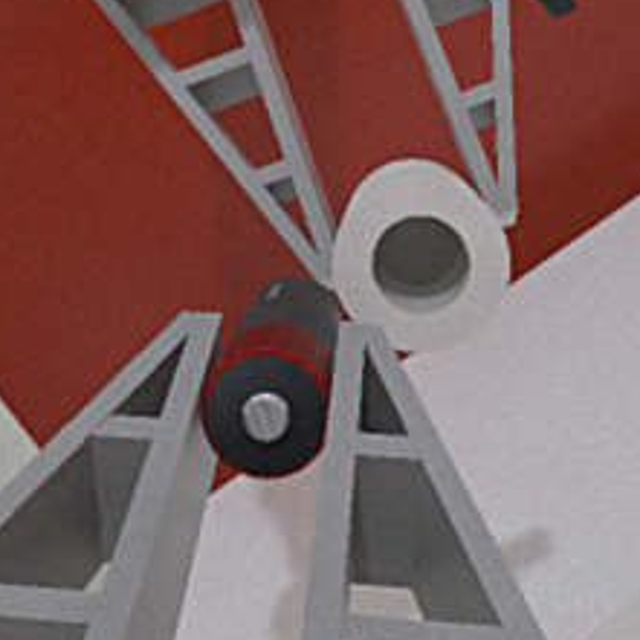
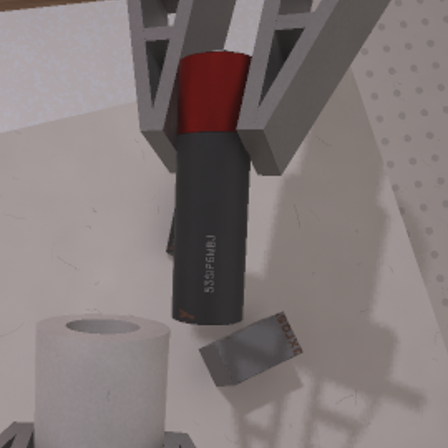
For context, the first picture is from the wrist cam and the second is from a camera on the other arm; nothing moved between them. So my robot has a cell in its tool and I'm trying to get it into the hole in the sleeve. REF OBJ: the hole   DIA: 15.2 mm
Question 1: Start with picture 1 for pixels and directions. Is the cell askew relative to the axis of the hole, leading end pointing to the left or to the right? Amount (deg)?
left, 1°
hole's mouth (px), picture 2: (102, 326)
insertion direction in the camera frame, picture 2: [-0.03, 0.98, 0.18]
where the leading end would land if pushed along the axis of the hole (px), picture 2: (206, 330)
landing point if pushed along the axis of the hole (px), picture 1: (296, 319)
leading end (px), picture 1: (295, 321)
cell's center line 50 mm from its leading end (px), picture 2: (217, 59)
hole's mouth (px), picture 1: (420, 264)
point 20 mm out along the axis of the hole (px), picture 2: (105, 227)
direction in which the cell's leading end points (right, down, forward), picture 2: [-0.01, 0.99, 0.17]
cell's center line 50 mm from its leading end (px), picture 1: (266, 414)
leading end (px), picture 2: (206, 319)
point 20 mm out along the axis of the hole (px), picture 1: (424, 285)
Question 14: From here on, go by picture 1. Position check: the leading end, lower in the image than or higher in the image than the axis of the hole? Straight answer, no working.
lower
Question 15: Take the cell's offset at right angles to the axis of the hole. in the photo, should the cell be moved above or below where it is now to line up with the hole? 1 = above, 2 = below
1
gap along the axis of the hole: 2.2 mm
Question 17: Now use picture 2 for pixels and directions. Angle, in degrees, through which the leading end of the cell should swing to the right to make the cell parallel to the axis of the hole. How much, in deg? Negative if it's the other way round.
-1
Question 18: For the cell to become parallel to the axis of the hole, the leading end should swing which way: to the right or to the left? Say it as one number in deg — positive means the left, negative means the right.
+1
